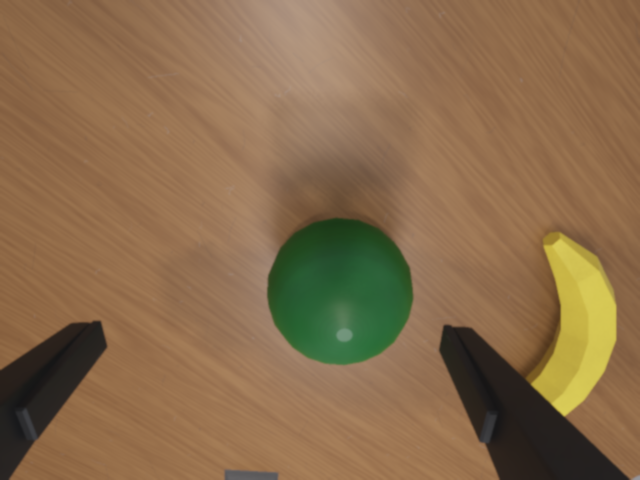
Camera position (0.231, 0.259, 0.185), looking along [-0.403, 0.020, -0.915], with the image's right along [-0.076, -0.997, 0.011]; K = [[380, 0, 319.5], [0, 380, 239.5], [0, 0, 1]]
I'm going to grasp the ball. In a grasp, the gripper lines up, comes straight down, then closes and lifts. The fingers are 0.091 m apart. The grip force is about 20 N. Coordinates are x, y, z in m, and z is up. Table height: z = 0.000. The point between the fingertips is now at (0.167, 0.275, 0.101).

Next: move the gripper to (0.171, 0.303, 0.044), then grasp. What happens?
A finger hits the ball on the way in.

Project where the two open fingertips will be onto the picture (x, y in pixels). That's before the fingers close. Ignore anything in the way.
(103, 241) and (329, 244)
